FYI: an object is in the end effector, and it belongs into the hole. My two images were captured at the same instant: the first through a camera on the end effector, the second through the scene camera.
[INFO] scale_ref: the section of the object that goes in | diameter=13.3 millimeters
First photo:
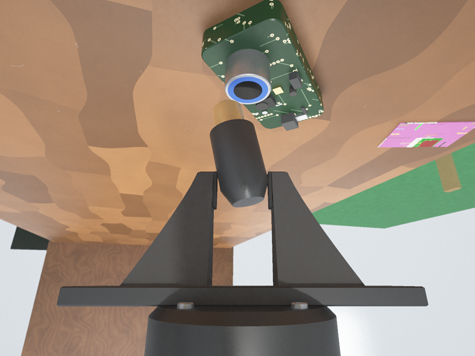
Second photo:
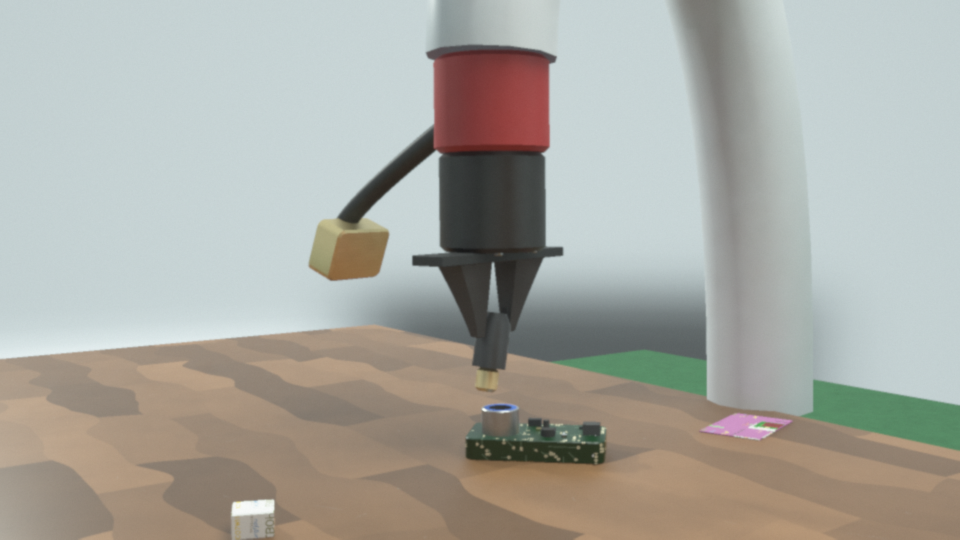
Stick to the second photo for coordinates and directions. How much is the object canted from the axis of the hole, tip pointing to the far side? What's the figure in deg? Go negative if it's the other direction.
-9
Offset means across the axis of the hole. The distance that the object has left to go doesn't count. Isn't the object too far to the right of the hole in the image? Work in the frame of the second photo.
No
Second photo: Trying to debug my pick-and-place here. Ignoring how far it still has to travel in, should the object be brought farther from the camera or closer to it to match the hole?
Farther
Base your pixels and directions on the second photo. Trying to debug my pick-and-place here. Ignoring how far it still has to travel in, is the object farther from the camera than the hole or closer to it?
Closer
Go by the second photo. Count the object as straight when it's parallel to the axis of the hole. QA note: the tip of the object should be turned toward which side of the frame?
Right
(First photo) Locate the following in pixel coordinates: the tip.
(226, 105)
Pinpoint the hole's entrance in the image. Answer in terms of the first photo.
(247, 90)
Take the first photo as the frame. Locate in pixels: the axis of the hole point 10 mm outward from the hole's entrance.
(248, 108)
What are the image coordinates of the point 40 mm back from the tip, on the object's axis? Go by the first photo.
(244, 186)
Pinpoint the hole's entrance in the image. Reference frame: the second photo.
(500, 407)
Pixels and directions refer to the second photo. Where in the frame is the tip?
(485, 391)
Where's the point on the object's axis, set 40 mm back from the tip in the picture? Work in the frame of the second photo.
(494, 324)
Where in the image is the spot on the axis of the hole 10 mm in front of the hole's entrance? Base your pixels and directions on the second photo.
(500, 391)
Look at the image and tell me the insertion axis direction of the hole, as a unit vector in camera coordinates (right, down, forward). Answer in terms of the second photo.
[0.01, 1.00, 0.07]
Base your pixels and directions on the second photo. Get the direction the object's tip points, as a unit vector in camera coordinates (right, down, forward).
[-0.13, 0.99, -0.08]
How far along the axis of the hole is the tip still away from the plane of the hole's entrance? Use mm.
11.1 mm
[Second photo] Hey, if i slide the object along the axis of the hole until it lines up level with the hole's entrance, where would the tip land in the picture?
(485, 409)
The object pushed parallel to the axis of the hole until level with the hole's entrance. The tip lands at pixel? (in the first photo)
(226, 86)
